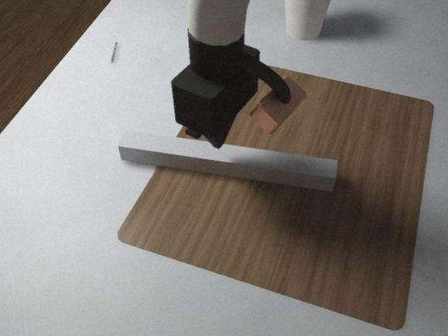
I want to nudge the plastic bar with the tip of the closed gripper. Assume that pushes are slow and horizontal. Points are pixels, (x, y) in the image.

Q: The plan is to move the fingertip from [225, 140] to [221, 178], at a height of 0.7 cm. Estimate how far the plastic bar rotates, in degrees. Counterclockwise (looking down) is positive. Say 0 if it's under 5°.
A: 21
